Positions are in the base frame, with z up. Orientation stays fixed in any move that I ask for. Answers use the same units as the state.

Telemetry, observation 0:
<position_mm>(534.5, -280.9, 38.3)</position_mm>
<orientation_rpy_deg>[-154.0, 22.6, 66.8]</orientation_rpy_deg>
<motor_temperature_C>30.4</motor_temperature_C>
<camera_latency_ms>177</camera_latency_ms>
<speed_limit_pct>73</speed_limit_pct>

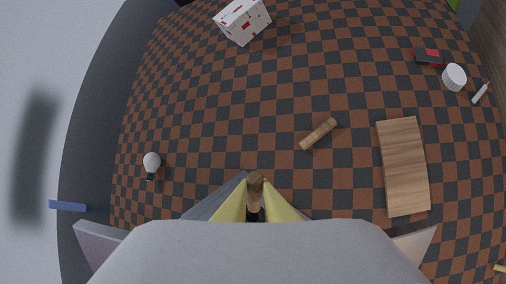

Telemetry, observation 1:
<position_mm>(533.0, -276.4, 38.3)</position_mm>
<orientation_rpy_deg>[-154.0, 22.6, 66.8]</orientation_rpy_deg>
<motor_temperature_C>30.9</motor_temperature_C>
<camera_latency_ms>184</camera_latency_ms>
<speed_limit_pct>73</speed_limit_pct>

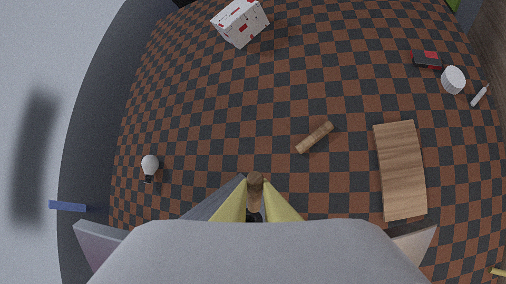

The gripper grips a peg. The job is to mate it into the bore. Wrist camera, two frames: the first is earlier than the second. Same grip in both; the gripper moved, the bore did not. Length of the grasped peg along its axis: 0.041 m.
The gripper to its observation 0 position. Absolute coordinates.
(534.5, -280.9, 38.3)
